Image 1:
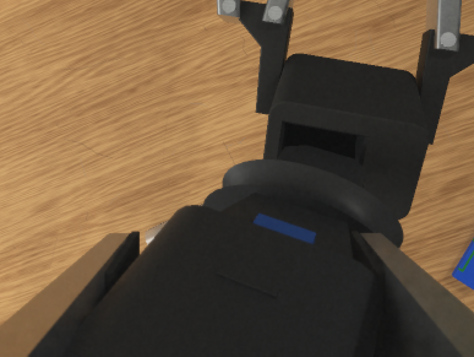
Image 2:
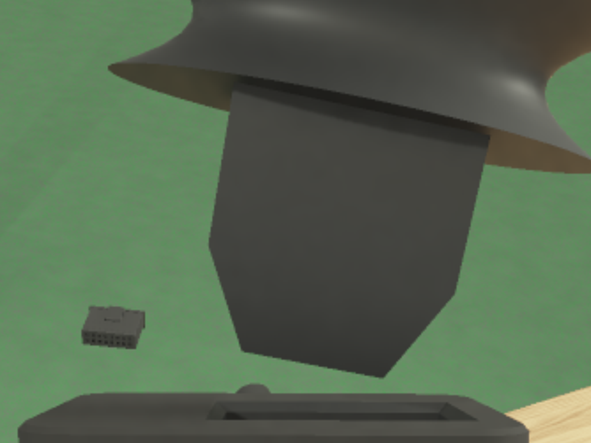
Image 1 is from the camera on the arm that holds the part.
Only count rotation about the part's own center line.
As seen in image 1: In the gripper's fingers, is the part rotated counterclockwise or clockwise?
Clockwise

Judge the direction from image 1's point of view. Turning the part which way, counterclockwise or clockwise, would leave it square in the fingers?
Counterclockwise

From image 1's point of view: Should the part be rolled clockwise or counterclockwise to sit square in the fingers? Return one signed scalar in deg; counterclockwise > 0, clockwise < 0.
6.7
